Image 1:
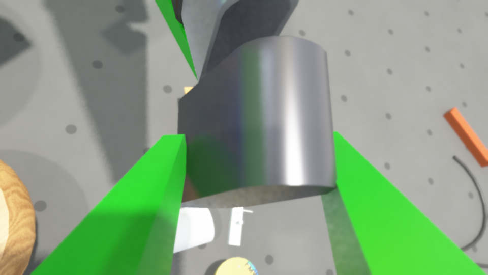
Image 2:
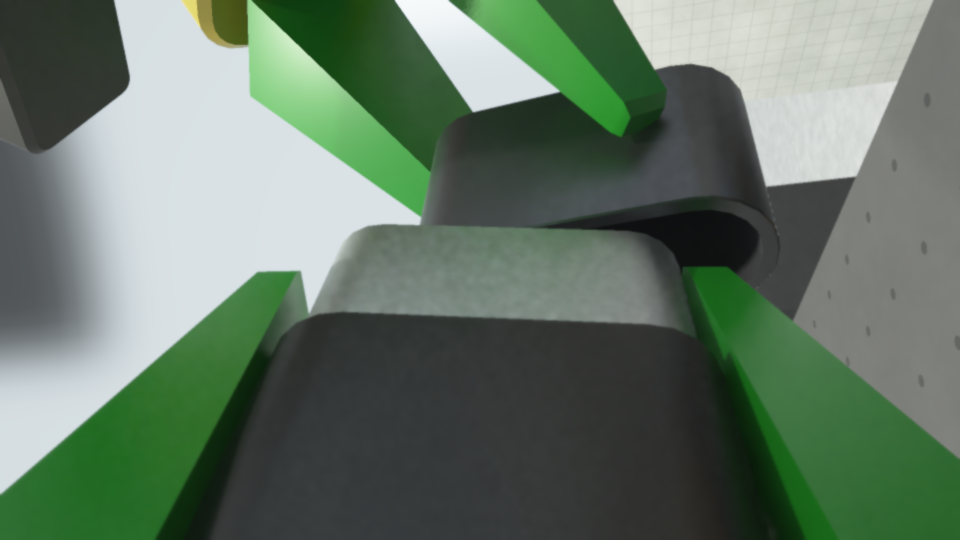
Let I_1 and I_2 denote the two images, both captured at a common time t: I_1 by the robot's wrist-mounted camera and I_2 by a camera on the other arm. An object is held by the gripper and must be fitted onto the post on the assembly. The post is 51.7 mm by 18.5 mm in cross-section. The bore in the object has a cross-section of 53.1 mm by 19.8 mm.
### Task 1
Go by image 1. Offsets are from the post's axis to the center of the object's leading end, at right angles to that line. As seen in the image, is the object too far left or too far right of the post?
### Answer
Too far left
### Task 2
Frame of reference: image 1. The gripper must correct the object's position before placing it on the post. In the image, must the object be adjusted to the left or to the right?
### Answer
To the right
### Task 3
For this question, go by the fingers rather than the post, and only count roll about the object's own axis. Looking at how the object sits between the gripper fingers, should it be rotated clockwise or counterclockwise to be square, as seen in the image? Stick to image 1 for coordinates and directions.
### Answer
Counterclockwise
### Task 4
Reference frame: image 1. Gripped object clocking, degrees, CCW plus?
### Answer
-32°
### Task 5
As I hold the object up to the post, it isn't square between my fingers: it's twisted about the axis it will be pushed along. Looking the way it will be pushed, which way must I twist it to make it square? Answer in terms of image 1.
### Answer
Counterclockwise
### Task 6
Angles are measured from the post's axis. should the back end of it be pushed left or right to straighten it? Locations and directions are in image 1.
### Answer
right
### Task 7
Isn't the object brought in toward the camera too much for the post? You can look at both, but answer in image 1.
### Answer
No
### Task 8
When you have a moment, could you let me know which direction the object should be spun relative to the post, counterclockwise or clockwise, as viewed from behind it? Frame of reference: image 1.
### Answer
Counterclockwise
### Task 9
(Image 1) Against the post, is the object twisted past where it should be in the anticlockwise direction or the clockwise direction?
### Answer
clockwise
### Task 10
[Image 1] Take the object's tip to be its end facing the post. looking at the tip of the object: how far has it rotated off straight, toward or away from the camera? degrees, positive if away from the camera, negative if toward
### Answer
+4°
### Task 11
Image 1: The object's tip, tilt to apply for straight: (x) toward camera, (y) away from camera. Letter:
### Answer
x
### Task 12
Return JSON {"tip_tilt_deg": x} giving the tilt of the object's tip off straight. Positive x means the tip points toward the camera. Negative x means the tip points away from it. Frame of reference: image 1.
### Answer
{"tip_tilt_deg": -4}
